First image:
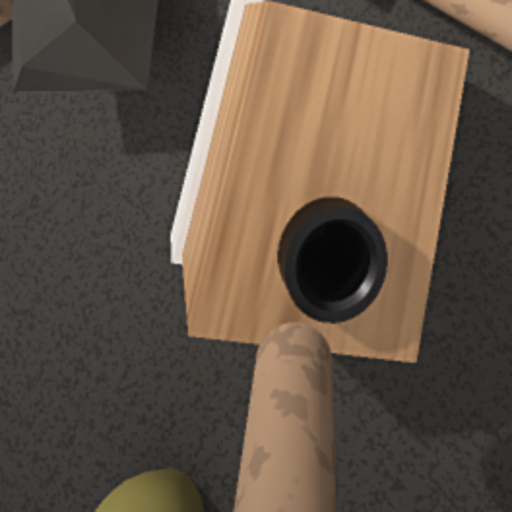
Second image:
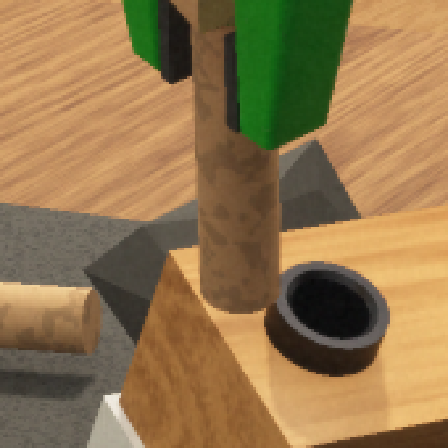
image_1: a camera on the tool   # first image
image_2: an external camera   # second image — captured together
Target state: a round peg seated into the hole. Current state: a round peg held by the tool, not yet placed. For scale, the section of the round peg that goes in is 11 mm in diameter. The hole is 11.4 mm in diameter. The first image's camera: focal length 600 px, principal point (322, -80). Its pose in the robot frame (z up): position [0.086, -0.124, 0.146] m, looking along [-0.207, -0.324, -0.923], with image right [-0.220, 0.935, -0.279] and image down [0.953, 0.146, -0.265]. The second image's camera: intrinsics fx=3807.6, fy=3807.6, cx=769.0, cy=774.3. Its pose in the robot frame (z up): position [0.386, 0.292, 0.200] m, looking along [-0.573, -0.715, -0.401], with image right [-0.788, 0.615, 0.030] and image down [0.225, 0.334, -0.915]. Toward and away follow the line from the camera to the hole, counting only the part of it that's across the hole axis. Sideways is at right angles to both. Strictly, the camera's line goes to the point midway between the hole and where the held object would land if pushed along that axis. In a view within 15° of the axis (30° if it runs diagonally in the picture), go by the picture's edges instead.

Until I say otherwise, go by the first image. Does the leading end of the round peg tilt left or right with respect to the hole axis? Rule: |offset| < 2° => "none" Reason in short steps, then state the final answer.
Leading end at (294, 360)
20 mm back along its center line: (286, 488)
If it were straight, that would be at (331, 458)
The difference has a component of 56.1 px left
At about 9.87 px/mm, that's 56.1 / 9.87 = 5.7 mm
Its rear end leans asin(5.7 / 20) = 17° that way, so its leading end points right
Answer: right

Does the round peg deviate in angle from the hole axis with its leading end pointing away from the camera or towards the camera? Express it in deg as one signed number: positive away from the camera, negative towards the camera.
0

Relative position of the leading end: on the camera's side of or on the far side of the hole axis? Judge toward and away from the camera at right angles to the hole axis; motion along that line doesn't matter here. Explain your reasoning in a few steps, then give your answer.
The first image: leading end at (294, 360), hole at (337, 264)
The second image: leading end at (240, 288), hole at (332, 304)
Let g be the gap along the axis, d the offset away from the first image's camera, and s the offset to the right in the first image
s ≈ -11.8 mm
In the first image it looks 5.5 mm out along the axis: 0.44 g + 0.89 d + 0.11 s = 5.5
In the second image it looks -2.6 mm out along the axis: 0.74 g - 0.67 d - 0.06 s = -2.6
Solving: g = 1.7 mm, d = 6.8 mm
Answer: far side
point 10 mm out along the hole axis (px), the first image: (357, 293)
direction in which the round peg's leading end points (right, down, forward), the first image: [-0.01, 0.02, 1.00]
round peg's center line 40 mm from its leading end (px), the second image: (234, 45)
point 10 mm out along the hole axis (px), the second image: (352, 254)
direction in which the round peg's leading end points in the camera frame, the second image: [-0.08, 0.70, 0.71]
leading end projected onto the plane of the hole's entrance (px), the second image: (237, 297)
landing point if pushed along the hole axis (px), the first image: (291, 354)

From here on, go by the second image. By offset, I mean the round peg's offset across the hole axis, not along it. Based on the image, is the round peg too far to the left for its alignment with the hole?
Yes

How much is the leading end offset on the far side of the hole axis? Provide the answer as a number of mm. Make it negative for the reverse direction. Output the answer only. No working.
-5.6

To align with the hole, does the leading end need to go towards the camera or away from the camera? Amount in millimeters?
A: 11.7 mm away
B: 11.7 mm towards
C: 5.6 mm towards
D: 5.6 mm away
D
